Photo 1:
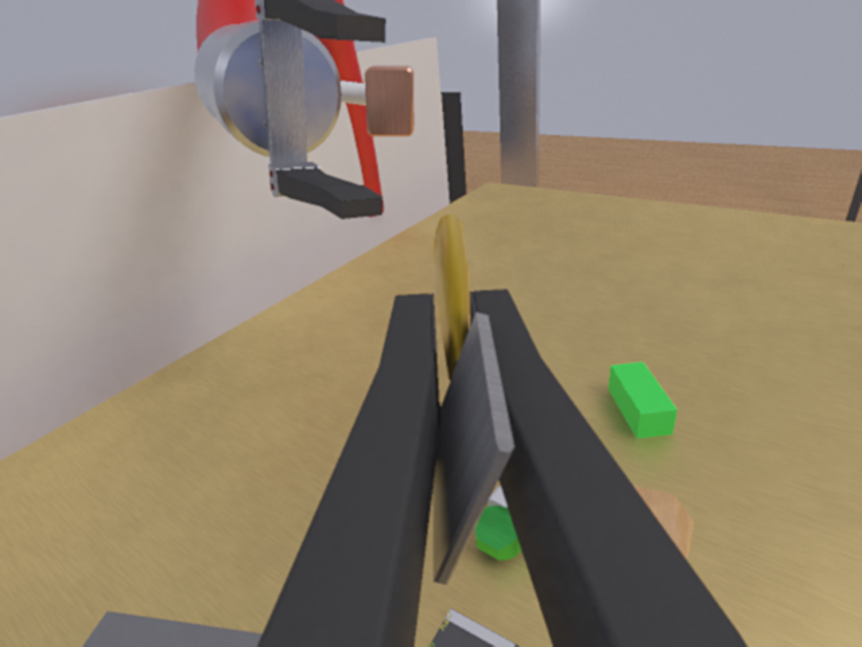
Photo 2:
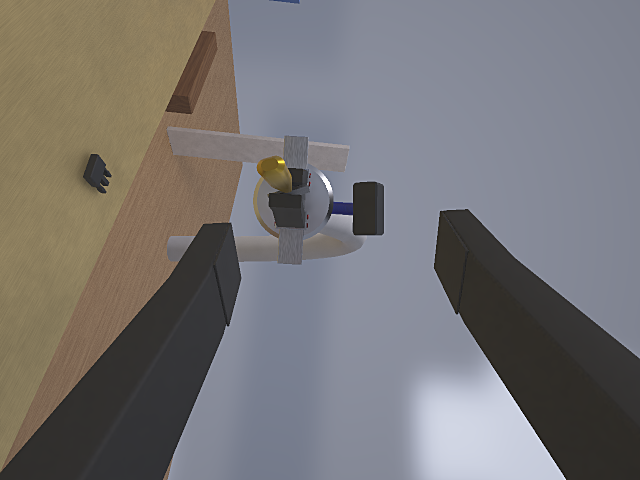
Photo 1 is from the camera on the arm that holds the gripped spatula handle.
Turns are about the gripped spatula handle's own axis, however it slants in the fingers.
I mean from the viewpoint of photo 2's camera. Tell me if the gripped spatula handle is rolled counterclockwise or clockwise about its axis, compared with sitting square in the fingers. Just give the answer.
Counterclockwise
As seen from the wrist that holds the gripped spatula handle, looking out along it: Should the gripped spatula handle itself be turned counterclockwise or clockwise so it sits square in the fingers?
Counterclockwise
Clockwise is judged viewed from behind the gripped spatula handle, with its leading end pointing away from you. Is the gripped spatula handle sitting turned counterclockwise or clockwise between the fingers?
Clockwise
